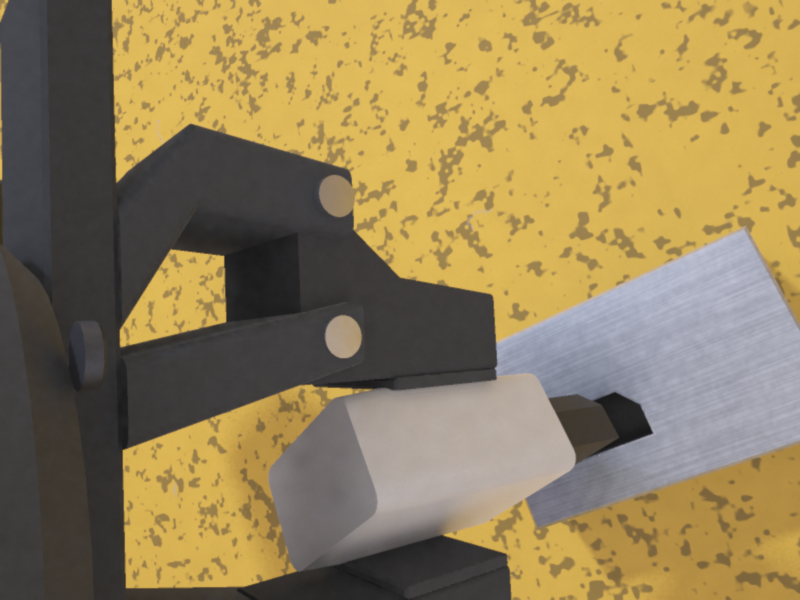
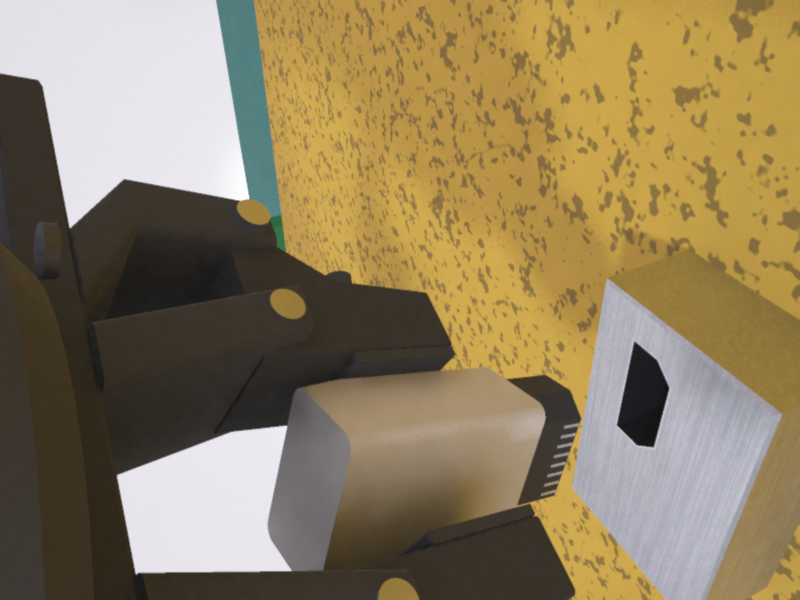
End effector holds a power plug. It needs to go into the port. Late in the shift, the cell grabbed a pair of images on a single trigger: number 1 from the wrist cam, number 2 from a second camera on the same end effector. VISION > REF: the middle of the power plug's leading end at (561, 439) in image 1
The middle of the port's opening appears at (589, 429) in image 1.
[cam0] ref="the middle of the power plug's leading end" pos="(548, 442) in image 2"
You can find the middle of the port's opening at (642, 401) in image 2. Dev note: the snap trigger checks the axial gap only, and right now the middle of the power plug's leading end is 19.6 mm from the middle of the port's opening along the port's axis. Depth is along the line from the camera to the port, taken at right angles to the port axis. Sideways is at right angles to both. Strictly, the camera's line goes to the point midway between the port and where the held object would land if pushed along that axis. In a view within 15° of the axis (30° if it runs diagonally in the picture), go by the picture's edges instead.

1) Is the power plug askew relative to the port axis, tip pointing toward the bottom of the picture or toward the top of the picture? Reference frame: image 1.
Up
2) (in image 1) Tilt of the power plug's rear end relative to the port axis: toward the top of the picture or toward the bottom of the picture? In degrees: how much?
Down, 3 degrees
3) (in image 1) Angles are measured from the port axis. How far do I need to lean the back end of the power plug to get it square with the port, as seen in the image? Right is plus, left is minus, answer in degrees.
24°
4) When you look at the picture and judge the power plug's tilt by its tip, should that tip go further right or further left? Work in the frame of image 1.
The tip should go further left.
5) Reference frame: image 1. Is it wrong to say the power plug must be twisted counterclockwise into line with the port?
Yes
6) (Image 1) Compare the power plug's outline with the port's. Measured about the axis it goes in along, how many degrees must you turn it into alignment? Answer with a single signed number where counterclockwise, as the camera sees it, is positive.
-9 degrees
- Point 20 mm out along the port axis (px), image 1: (560, 440)
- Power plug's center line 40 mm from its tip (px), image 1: (352, 481)
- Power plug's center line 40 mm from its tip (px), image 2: (340, 483)
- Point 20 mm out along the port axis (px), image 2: (545, 442)
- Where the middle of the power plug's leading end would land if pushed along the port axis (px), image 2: (643, 402)
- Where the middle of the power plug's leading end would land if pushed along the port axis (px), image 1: (589, 428)
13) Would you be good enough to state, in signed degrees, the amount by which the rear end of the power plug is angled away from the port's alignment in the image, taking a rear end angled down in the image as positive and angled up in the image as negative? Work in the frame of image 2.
-8°
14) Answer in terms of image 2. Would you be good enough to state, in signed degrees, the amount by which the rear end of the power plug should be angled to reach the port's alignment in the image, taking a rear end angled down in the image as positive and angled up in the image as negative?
+8°
